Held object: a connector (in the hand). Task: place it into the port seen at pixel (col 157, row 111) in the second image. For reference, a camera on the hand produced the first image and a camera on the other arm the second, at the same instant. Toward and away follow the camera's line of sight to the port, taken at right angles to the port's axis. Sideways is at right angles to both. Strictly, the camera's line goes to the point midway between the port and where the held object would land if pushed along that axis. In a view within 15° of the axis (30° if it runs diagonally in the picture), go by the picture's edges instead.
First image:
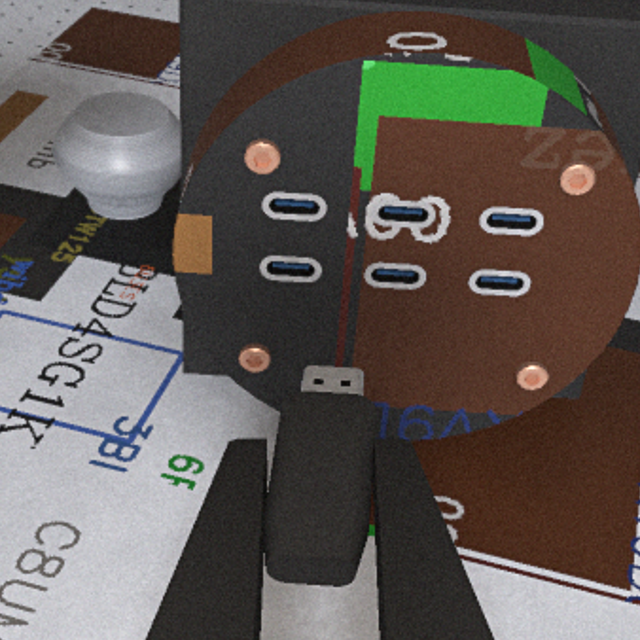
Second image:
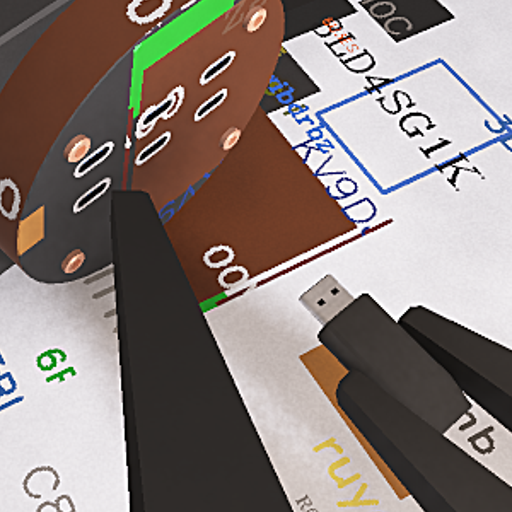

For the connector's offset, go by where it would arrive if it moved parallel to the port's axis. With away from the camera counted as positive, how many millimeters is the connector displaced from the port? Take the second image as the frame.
-11.5 mm
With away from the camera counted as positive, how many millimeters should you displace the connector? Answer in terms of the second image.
11.5 mm
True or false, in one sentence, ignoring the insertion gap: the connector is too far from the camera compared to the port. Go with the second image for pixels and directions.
False, it is not too far from the camera.
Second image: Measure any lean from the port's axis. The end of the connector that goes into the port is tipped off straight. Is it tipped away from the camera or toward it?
toward
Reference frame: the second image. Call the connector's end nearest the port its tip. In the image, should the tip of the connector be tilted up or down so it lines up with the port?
down
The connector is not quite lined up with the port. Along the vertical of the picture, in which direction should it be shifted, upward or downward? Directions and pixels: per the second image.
Upward
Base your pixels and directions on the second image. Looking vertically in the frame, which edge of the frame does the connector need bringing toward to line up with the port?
The top edge
